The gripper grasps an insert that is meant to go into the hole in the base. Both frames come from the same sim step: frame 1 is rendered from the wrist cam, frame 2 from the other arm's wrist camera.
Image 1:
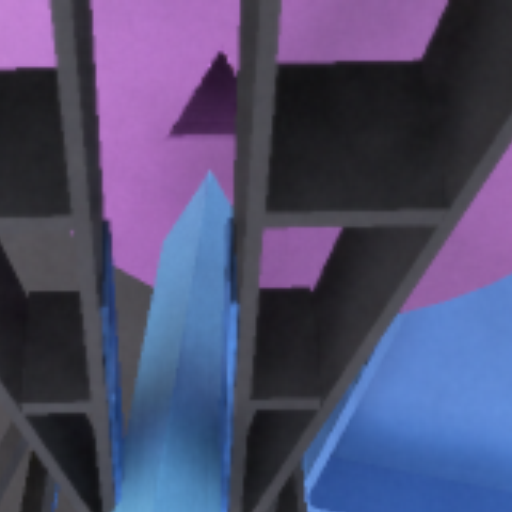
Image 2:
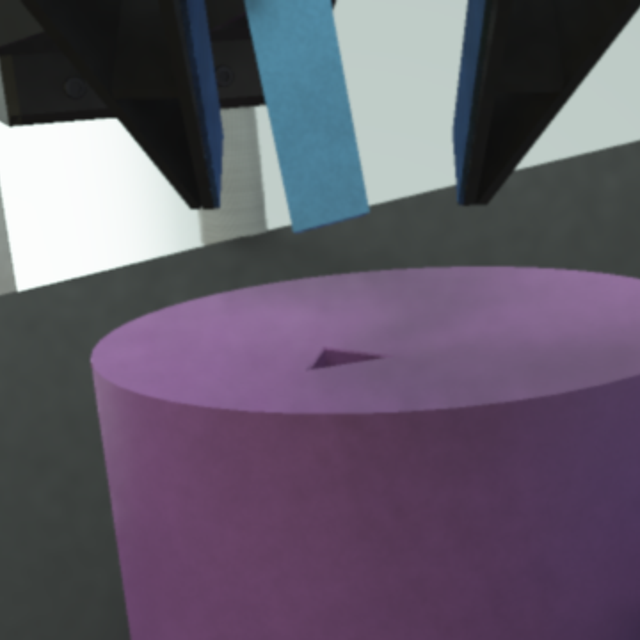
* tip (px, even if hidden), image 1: (209, 219)
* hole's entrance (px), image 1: (218, 108)
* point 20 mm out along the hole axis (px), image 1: (223, 195)
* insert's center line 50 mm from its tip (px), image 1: (164, 492)
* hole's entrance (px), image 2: (341, 357)
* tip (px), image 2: (324, 222)
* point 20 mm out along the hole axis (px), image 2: (332, 236)
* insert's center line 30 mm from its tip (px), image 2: (284, 24)
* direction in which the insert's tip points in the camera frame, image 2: [0.20, 0.92, 0.34]
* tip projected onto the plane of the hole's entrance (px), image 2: (334, 361)
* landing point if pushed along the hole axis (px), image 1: (205, 120)
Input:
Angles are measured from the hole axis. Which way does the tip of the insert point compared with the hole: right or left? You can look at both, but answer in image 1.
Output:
Right
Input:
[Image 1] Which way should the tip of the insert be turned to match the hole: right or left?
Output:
Left
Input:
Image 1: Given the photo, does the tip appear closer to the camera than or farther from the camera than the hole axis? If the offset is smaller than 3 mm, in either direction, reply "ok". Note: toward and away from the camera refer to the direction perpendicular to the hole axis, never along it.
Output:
ok
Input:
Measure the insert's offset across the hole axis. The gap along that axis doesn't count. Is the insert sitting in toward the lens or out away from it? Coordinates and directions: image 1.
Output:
out
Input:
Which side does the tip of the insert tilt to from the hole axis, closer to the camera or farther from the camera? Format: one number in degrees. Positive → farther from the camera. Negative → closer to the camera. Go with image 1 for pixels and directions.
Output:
1
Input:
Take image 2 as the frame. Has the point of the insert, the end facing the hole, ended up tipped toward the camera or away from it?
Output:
Away from it
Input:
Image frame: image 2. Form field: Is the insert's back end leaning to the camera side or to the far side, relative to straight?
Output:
The back end leans 2° to the camera side.
